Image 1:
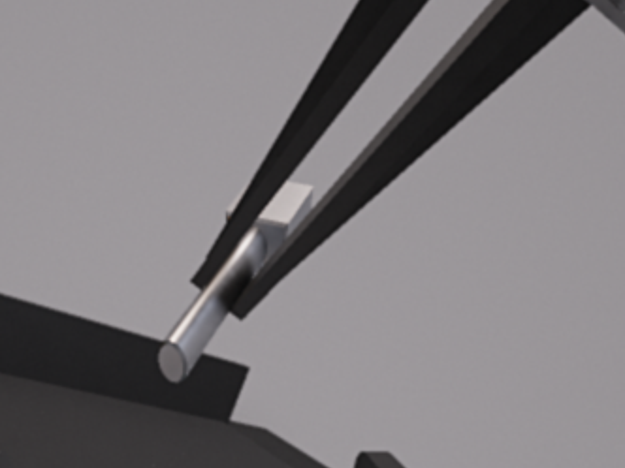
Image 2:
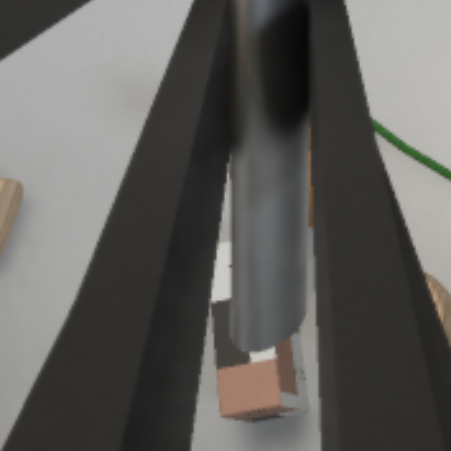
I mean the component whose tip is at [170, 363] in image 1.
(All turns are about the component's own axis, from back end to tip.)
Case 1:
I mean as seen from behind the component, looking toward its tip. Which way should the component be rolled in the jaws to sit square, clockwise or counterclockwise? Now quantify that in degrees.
32° counterclockwise
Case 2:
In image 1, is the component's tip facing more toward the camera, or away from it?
Toward
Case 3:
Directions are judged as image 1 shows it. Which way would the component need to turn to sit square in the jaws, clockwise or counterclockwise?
Clockwise
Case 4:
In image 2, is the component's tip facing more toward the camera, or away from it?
Away
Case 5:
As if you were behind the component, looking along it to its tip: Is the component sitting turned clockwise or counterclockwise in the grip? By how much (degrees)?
32° clockwise
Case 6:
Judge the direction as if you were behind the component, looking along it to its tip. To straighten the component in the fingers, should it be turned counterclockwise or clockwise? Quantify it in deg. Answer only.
32° counterclockwise
